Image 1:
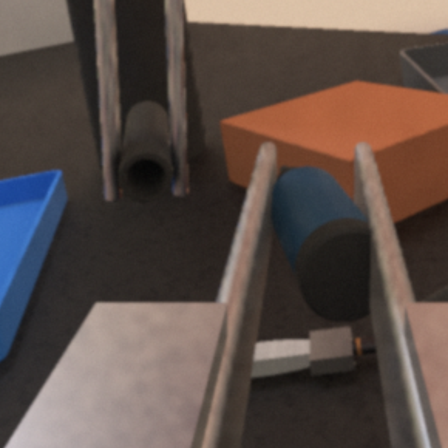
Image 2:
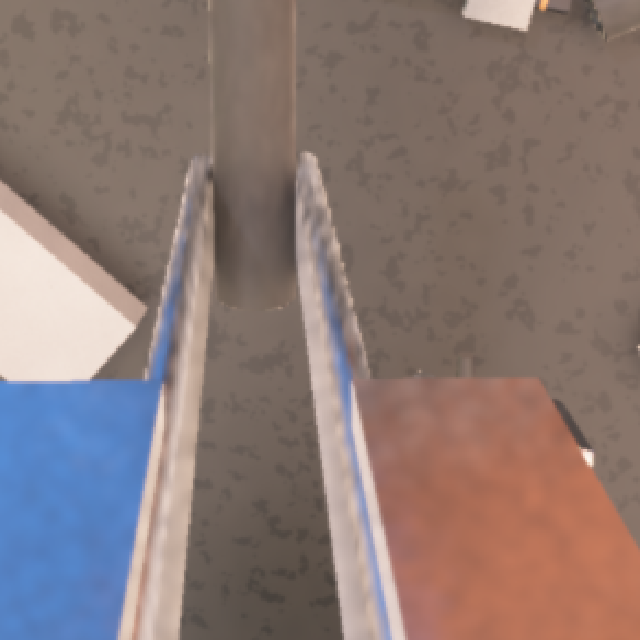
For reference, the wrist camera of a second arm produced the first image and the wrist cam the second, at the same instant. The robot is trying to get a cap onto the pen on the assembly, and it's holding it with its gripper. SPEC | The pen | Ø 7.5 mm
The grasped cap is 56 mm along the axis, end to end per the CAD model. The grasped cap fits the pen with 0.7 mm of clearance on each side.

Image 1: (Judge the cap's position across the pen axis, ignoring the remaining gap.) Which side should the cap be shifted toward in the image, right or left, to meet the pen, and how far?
Right, 29.9 mm

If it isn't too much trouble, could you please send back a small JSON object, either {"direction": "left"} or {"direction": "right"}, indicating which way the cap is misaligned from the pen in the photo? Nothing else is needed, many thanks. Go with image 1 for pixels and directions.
{"direction": "left"}
